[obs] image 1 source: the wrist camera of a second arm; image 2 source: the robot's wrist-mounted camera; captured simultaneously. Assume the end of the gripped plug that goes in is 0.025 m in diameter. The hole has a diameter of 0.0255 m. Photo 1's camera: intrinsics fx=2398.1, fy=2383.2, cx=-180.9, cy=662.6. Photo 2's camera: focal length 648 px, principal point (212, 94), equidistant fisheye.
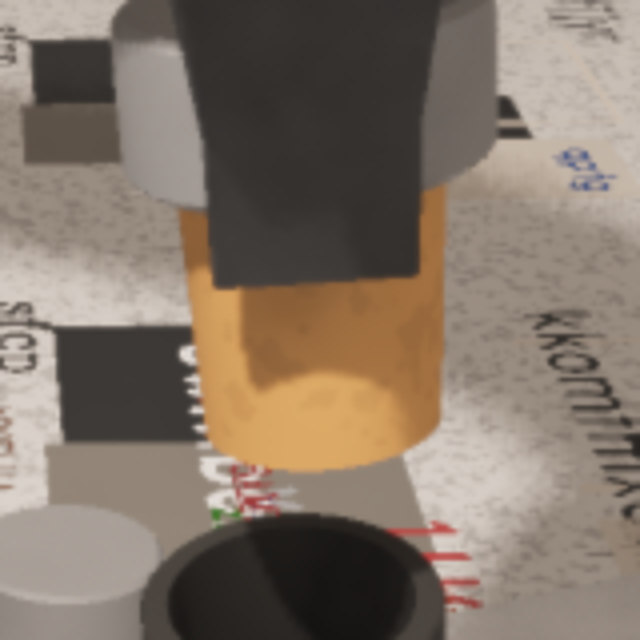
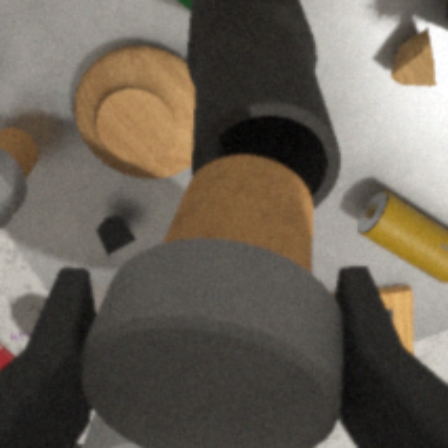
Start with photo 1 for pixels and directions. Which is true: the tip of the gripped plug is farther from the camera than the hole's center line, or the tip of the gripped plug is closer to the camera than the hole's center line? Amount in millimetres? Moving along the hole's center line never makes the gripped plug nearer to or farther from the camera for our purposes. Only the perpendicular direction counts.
farther, 4.8 mm

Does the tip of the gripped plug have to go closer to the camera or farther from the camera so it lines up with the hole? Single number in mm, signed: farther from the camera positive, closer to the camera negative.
-4.8

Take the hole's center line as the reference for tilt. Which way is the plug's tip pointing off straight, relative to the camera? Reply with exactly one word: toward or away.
toward

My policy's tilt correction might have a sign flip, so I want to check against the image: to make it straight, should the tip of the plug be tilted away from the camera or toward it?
The tip should be tilted away from the camera.

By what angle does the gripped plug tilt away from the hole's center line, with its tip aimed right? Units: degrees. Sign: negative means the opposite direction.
1.0

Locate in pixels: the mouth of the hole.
(290, 598)

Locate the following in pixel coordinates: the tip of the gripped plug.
(322, 421)

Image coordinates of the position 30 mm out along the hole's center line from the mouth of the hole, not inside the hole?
(279, 354)

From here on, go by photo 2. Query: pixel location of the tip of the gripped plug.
(248, 209)

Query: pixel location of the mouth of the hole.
(266, 168)

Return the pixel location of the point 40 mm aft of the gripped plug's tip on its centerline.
(208, 390)

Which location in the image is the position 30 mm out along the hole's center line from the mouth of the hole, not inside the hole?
(279, 266)

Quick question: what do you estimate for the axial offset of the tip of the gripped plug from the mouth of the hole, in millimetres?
18.7 mm

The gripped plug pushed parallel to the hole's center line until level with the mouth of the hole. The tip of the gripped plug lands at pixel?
(243, 153)

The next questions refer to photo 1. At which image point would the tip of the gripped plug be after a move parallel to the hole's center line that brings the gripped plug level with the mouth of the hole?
(327, 569)

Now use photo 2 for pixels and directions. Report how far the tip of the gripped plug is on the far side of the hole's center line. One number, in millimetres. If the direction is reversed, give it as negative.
-4.4

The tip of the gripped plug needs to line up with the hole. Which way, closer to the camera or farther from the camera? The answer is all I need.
farther
